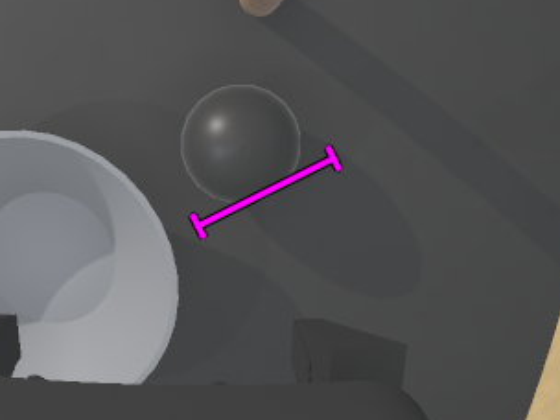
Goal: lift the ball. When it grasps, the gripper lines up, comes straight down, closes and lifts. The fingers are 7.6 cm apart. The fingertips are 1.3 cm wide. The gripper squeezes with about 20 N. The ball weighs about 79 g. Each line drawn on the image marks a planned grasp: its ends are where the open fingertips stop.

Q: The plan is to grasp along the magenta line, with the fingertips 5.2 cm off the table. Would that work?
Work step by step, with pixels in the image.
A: Open fingertips: (198, 226) and (333, 158)
Way in: clear.
The fingers overlap it by 0.5 cm from their tips.
They meet a corner or a slope.
That's too steep for friction to hold.
Answer: No
